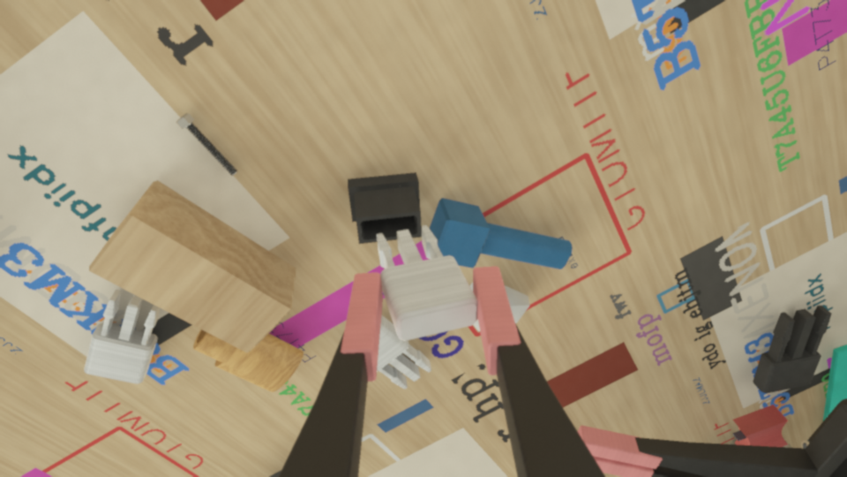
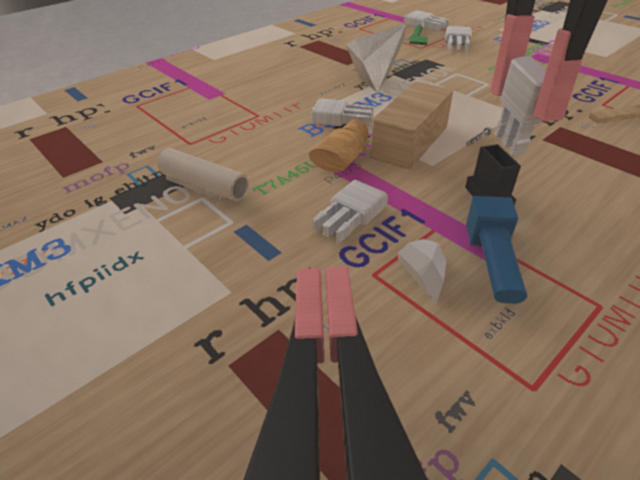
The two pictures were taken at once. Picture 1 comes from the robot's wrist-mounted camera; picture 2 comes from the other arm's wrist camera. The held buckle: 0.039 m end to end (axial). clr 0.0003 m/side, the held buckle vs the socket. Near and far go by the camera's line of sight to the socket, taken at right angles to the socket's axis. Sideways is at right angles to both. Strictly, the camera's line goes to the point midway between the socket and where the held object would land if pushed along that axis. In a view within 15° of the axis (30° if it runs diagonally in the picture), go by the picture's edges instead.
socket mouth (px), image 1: (389, 227)
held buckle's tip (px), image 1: (402, 238)
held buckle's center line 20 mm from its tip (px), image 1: (419, 276)
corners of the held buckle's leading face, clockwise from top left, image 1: (376, 234), (426, 225), (427, 242), (378, 251)
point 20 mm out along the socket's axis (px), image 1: (395, 261)
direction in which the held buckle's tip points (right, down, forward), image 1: [-0.27, -0.55, 0.79]
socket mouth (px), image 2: (500, 155)
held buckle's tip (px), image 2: (509, 144)
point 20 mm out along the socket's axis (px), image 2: (510, 118)
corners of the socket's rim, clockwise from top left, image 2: (483, 147), (496, 145), (517, 164), (503, 167)
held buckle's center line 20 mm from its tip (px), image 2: (521, 108)
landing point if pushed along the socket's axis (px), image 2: (504, 159)
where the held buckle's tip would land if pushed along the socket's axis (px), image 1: (400, 225)

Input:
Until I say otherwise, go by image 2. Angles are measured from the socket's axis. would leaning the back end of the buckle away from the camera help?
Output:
yes

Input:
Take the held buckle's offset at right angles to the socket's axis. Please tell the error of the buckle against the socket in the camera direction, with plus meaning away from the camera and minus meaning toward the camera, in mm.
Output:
-2.4 mm

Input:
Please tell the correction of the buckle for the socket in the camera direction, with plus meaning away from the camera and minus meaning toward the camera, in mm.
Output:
+2.4 mm

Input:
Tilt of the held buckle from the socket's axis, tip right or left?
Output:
left

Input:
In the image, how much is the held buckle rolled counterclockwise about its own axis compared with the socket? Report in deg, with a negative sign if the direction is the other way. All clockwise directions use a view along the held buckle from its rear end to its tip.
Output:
0

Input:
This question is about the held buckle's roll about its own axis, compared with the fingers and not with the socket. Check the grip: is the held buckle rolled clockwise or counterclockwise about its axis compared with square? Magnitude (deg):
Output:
1° clockwise
